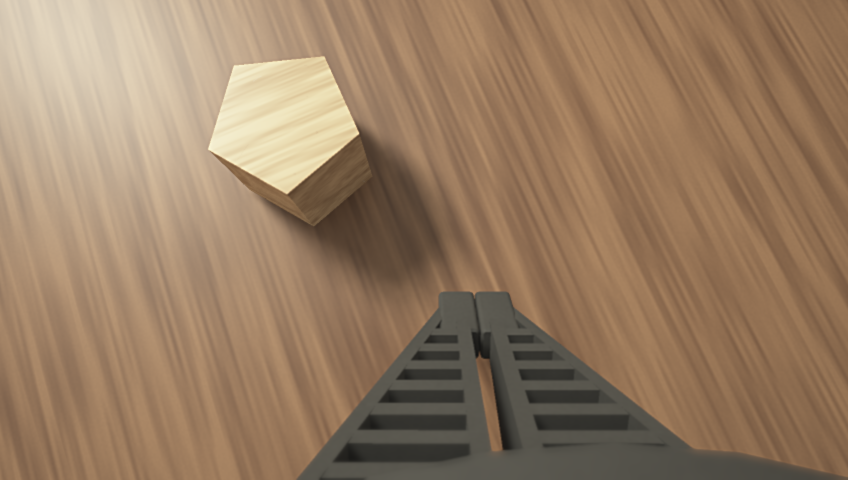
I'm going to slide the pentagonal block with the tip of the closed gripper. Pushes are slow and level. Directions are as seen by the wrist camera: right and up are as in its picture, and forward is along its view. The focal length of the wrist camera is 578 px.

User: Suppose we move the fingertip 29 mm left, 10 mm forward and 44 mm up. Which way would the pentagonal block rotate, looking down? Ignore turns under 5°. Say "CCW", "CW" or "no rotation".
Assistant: CCW
